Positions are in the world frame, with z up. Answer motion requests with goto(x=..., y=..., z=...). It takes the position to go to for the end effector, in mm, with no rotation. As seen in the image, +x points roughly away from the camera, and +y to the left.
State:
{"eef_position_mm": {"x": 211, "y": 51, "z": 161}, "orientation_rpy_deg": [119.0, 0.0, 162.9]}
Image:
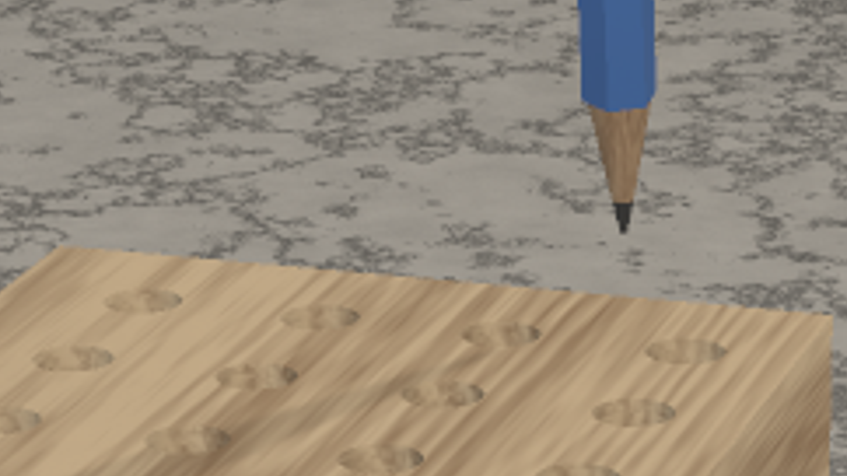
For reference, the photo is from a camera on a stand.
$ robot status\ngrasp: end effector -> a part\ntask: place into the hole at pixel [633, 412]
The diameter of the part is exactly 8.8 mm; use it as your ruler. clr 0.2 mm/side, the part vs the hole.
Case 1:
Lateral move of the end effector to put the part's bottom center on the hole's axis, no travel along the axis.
goto(x=175, y=54, z=161)
